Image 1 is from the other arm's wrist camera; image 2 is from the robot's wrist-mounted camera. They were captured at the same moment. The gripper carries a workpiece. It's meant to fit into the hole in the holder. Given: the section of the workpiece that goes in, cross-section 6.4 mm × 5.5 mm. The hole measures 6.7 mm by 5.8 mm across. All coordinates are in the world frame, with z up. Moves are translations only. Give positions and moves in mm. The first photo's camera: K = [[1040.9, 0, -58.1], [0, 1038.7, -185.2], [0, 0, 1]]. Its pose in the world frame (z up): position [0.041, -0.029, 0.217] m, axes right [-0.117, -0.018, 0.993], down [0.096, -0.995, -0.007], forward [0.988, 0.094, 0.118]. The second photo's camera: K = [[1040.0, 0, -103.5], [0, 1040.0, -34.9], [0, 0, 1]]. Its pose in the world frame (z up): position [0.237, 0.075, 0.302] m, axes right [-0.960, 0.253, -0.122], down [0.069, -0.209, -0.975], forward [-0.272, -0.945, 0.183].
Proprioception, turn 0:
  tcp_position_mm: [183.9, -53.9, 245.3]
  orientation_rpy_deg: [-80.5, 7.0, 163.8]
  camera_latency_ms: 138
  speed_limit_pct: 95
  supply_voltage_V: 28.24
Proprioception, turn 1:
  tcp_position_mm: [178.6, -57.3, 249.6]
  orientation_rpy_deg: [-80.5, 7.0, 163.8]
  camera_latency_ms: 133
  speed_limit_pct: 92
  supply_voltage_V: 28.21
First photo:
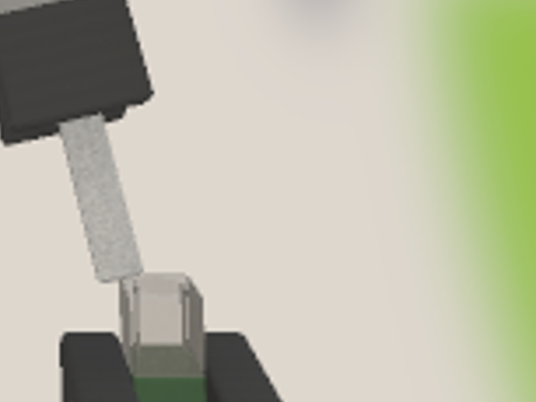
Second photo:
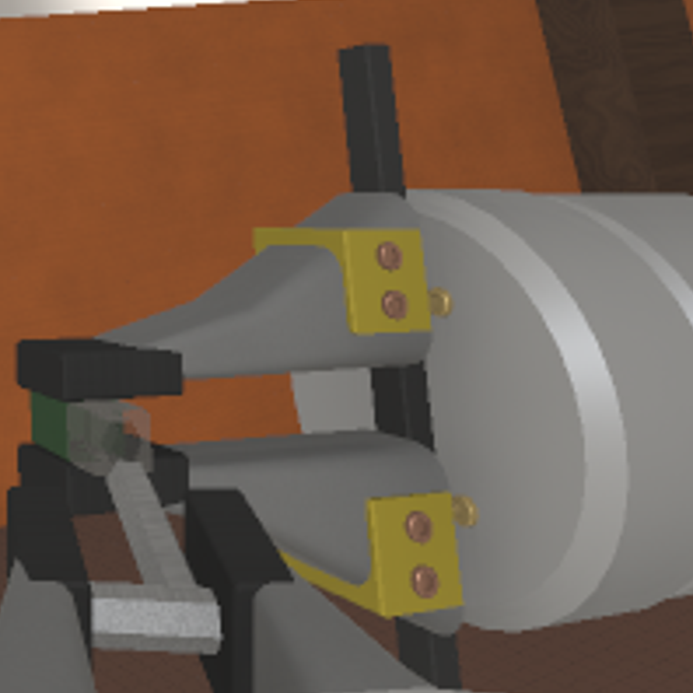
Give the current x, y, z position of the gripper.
[178.6, -57.3, 249.6]

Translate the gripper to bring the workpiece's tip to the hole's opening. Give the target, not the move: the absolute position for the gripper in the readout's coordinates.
[178.2, -58.4, 254.3]

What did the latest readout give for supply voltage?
28.21 V

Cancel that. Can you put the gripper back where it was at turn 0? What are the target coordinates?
[183.9, -53.9, 245.3]
